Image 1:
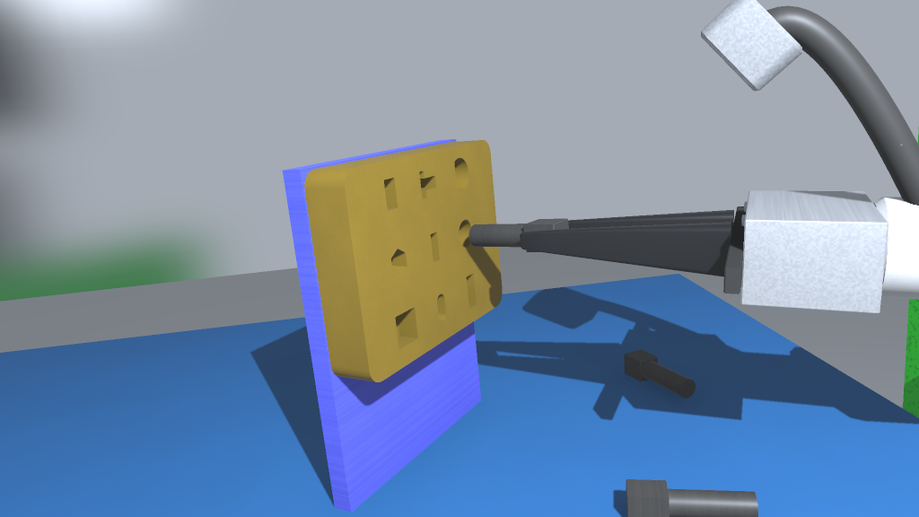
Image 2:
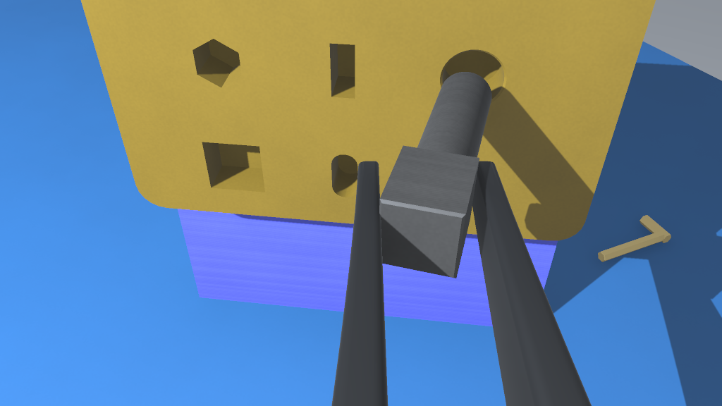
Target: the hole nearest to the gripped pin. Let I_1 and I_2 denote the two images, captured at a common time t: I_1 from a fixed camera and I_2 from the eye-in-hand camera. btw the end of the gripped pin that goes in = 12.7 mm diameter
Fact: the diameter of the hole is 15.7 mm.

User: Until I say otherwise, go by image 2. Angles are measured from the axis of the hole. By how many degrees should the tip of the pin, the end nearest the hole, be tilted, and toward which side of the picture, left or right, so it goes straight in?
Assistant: 8° to the left

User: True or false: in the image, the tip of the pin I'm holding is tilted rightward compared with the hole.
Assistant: True

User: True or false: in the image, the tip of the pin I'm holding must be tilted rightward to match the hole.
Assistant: False

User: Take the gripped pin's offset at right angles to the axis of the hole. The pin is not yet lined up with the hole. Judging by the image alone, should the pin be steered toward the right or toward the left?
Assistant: Toward the right

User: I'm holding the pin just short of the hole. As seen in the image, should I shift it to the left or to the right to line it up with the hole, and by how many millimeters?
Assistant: To the right, 1.9 mm

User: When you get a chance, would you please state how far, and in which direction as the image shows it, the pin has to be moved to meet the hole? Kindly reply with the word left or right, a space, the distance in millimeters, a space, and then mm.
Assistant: right 1.9 mm

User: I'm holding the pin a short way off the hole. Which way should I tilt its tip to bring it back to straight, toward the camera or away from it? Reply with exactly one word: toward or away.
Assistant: toward
